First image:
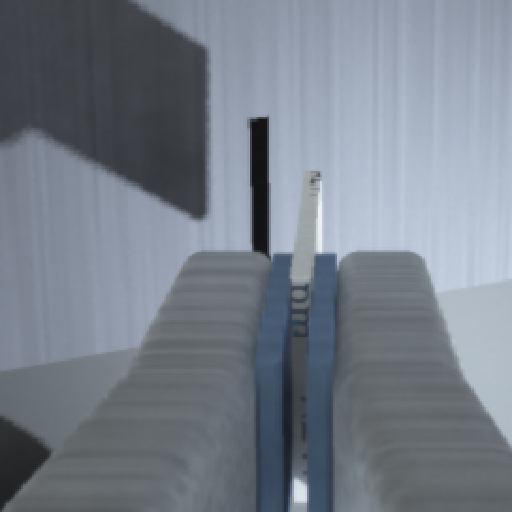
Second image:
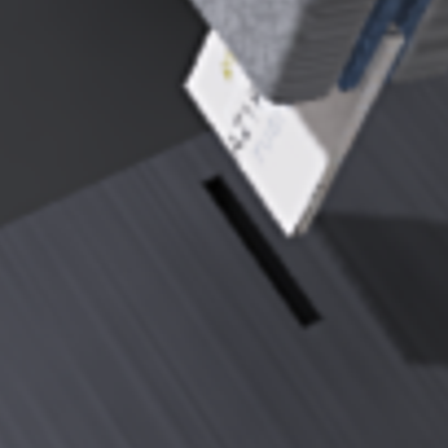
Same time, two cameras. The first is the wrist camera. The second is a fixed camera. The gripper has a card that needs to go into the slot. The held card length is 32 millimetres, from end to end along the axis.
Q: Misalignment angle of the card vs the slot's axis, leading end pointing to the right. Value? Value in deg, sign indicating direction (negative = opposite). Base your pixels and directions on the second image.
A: -19
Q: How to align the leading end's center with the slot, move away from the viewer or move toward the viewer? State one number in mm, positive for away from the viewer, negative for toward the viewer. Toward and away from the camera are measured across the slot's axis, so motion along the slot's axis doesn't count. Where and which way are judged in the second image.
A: -0.3
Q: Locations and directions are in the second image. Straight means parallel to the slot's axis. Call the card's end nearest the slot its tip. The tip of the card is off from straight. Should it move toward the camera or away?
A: away
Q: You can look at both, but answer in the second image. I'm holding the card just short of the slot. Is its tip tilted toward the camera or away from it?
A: Toward the camera.
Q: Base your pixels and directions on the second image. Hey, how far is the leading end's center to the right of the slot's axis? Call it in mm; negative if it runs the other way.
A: -2.0
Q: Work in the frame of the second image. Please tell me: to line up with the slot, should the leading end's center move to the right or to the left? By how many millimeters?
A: Right, 2.0 mm
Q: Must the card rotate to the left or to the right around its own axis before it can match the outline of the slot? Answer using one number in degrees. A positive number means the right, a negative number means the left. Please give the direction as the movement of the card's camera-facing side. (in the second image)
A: 0
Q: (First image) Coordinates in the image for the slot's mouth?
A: [260, 201]
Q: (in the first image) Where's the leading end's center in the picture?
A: [313, 261]
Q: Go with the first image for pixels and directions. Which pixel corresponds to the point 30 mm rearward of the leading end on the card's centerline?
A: [303, 382]
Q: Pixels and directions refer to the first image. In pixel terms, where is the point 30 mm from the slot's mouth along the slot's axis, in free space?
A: [333, 293]
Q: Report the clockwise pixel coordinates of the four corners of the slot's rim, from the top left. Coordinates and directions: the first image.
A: [248, 118], [268, 116], [270, 281], [251, 284]
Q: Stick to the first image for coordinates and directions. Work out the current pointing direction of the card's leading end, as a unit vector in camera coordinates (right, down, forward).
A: [0.00, -0.18, 0.98]
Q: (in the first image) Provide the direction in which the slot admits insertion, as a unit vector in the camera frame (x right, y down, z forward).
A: [-0.36, -0.19, 0.91]
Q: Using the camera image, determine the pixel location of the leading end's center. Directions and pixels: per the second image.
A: [244, 159]
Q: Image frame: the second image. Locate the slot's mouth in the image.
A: [261, 250]
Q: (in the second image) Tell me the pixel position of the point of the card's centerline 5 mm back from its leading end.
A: [258, 130]
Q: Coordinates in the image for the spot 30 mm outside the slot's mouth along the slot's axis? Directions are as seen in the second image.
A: [261, 100]
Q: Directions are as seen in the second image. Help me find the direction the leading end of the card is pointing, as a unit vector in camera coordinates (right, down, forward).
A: [-0.37, 0.68, 0.63]
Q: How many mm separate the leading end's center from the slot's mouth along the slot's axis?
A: 18.4 mm
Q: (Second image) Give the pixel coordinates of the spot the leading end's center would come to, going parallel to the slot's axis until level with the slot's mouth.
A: [244, 248]
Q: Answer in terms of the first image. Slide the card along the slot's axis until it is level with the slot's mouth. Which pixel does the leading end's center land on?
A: [271, 208]
